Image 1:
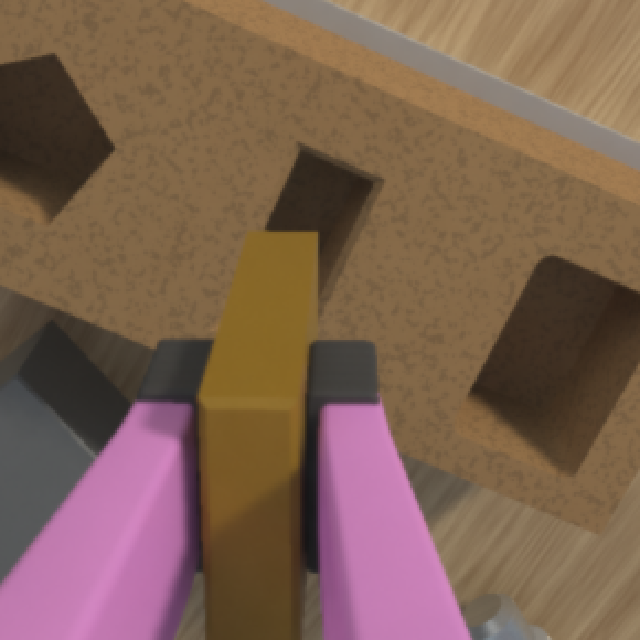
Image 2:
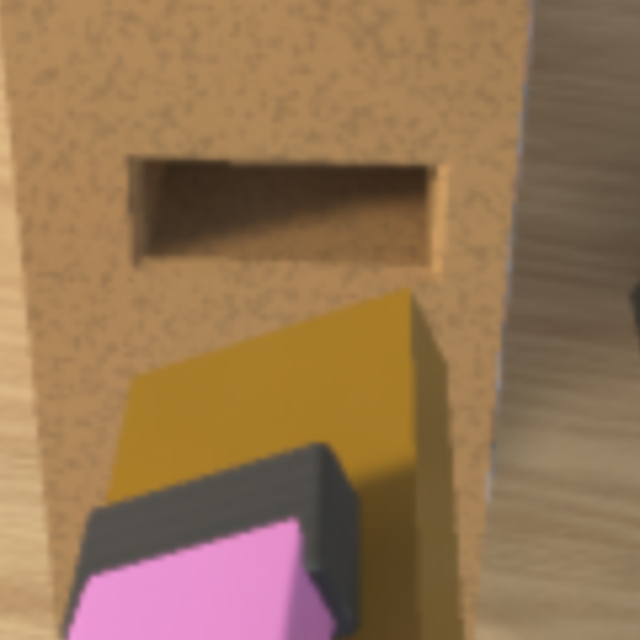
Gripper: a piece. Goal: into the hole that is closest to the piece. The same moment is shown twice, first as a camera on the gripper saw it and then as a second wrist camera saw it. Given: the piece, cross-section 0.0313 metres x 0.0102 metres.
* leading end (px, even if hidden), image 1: [283, 328]
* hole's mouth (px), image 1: [296, 256]
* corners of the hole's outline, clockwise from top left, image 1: [300, 151], [374, 184], [292, 356], [220, 326]
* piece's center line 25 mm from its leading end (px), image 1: [271, 402]
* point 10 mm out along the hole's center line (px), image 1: [293, 276]
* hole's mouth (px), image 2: [285, 219]
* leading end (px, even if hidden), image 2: [287, 364]
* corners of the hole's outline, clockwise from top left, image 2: [138, 164], [436, 172], [430, 273], [143, 263]
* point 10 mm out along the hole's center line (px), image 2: [281, 264]
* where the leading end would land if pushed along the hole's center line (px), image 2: [299, 219]
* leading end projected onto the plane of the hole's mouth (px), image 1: [292, 264]

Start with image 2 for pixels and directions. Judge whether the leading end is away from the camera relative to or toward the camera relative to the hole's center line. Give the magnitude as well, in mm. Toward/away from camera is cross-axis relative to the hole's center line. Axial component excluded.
0.2 mm toward

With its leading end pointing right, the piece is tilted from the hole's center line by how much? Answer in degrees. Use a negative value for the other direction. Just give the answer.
0

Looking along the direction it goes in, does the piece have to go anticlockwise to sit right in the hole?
No

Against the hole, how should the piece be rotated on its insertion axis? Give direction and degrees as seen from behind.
Clockwise 24°

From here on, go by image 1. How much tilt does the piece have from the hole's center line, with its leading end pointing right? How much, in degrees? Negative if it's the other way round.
0
